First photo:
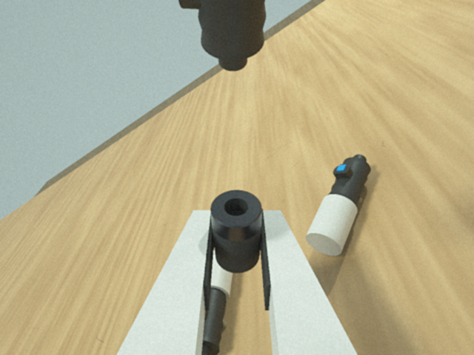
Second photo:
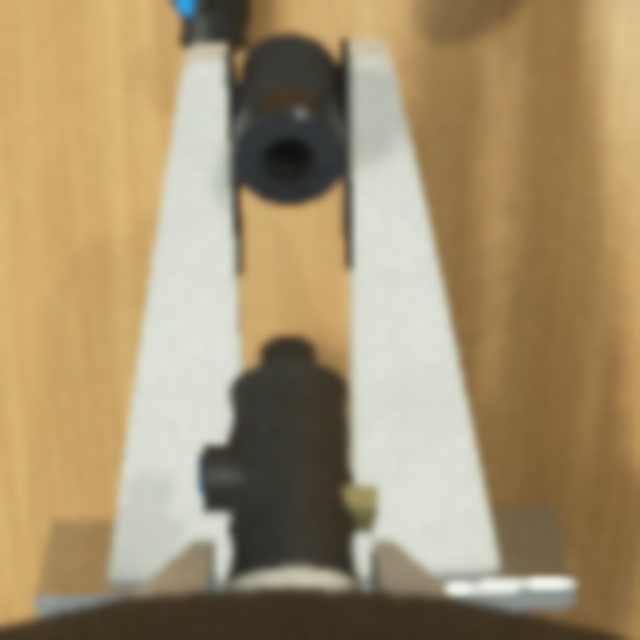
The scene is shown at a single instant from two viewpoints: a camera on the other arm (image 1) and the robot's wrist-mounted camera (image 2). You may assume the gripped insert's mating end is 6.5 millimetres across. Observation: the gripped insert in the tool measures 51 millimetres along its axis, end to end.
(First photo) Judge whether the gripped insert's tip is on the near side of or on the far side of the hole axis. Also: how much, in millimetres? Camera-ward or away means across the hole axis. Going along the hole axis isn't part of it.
Far side, 2.7 mm

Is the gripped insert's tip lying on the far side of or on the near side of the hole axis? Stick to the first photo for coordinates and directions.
Far side

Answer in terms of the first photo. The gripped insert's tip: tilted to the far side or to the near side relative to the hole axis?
Far side

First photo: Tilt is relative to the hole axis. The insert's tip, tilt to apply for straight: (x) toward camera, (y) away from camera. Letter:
x

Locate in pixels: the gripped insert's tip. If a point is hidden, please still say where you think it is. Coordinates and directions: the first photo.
(232, 61)

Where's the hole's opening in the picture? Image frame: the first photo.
(236, 206)

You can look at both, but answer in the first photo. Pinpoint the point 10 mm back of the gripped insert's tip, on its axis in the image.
(232, 20)

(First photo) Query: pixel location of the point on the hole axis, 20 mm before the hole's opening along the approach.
(234, 154)

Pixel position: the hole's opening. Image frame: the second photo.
(288, 161)

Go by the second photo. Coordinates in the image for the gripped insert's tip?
(288, 350)

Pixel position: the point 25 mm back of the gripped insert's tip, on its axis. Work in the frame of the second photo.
(292, 554)

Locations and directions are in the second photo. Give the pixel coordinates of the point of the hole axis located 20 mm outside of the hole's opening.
(288, 244)

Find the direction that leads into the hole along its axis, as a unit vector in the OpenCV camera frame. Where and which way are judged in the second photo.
[0.00, -0.60, 0.80]

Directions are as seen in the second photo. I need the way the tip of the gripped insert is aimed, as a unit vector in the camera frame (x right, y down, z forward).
[-0.02, -0.80, 0.60]

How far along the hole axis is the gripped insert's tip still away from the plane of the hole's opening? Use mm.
44.1 mm

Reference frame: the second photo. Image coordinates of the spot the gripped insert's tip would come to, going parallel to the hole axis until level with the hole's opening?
(289, 143)

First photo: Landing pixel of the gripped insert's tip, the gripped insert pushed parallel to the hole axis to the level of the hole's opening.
(236, 200)

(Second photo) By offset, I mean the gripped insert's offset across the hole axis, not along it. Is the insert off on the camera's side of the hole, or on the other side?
the camera's side

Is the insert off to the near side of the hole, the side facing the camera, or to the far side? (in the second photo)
near
